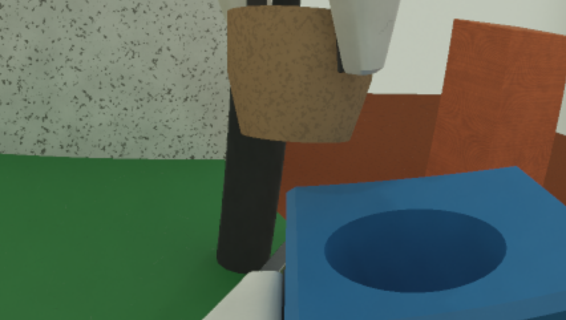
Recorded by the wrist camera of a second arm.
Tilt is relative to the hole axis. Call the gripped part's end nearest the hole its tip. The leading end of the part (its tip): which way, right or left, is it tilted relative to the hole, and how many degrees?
Left, 6°
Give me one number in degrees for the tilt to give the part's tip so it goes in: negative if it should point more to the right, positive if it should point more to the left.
-6°
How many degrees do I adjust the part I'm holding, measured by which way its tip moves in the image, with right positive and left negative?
6°
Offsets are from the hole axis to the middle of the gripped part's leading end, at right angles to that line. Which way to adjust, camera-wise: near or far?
Near.
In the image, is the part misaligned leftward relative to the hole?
Yes
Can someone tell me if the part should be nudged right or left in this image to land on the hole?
It should be nudged right.
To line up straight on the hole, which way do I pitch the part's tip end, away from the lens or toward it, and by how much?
Away from the lens, 11°
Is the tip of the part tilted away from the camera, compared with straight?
No
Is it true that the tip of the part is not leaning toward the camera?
No
